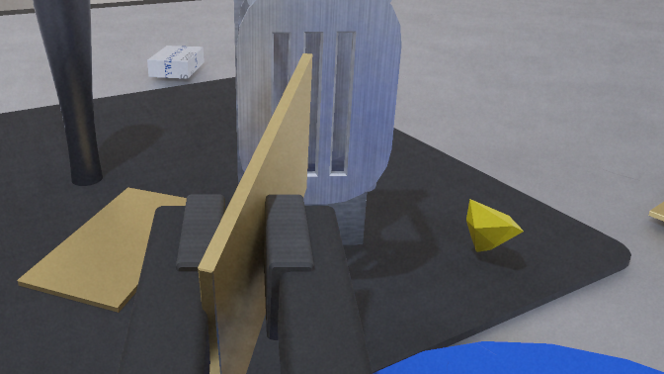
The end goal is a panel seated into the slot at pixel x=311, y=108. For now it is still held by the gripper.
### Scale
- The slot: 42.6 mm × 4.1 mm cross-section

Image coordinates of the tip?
(305, 125)

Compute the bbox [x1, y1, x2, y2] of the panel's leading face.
[298, 52, 312, 187]

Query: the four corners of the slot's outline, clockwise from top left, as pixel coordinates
(306, 34), (321, 33), (315, 174), (302, 174)

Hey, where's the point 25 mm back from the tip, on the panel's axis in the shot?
(282, 183)

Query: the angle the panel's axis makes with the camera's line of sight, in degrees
34

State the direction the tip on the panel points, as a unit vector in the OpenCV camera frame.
[0.29, -0.53, 0.80]

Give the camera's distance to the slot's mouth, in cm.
16.0 cm

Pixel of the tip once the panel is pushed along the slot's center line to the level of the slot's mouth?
(300, 105)

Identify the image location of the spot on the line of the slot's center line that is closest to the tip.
(317, 127)

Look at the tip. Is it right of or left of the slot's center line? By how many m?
0.003 m left

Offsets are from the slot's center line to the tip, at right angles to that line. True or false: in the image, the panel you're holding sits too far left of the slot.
True

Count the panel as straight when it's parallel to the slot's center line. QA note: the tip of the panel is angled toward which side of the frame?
Right

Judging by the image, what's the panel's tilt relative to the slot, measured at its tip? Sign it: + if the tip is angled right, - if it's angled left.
19°

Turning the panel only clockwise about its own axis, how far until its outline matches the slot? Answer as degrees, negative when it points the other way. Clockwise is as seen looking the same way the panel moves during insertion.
-1

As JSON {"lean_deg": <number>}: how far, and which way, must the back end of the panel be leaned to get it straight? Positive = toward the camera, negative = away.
{"lean_deg": 5}

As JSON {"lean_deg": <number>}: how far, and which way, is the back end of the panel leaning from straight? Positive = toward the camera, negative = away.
{"lean_deg": -5}

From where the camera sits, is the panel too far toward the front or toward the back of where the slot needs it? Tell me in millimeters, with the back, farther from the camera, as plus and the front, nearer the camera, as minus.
-2 mm

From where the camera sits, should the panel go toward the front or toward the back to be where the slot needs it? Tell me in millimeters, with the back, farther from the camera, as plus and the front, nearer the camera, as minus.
+2 mm

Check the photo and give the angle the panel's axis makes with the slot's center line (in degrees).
20
